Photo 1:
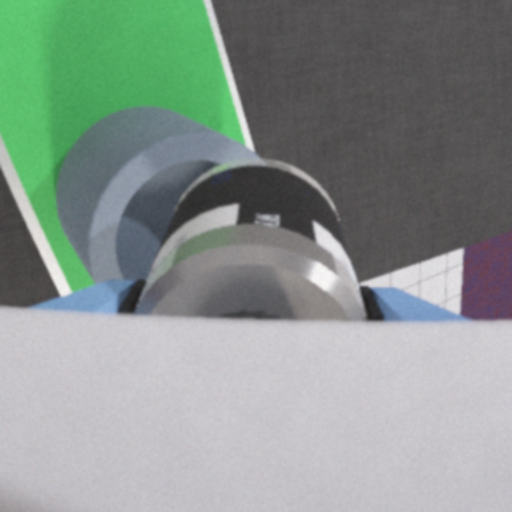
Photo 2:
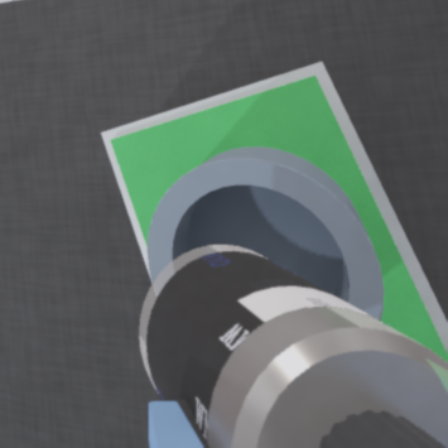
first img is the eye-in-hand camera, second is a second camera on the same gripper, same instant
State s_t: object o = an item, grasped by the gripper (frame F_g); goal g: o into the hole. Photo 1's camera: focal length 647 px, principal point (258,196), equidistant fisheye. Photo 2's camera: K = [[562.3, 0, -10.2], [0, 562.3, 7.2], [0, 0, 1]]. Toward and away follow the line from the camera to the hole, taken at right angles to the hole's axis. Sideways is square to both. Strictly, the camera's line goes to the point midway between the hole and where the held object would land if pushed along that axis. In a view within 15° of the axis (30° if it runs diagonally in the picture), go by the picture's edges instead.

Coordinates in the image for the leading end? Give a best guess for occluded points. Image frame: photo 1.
(255,237)
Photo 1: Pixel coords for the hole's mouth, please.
(192,237)
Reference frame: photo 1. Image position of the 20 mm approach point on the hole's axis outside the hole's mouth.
(227,269)
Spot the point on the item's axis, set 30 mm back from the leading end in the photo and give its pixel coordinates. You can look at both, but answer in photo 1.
(252,304)
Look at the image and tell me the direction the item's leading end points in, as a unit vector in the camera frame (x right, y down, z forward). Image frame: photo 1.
[0.02, -0.32, 0.95]
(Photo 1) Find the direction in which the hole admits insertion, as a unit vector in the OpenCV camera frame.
[-0.47, -0.29, 0.84]
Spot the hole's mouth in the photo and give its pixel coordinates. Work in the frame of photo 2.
(254,267)
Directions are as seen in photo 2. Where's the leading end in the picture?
(222,333)
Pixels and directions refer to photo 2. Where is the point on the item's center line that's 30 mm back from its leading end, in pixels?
(301,410)
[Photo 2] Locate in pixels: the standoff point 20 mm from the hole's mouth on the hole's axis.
(247,292)
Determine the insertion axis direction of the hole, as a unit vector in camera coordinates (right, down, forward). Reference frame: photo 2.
[0.48, 0.14, 0.86]
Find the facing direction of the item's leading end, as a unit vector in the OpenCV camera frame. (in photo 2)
[0.00, 0.17, 0.99]
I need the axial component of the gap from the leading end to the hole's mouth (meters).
0.023 m
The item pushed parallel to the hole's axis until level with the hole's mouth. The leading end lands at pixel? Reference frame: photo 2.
(234,298)
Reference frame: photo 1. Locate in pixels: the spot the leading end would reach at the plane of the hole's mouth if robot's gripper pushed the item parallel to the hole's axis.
(210,204)
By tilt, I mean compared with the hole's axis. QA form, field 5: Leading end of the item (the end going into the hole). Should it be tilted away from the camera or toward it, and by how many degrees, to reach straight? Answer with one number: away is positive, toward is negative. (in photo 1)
-21.6°
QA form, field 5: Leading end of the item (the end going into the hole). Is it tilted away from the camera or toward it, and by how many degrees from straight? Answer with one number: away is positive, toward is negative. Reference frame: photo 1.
21.6°
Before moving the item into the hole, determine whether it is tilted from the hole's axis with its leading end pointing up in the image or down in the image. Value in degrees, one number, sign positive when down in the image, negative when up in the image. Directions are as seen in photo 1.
-19.7
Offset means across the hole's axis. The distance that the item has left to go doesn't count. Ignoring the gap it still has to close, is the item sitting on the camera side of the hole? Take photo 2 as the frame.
No
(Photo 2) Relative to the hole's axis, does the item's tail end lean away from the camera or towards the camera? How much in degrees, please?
towards, 11.2°
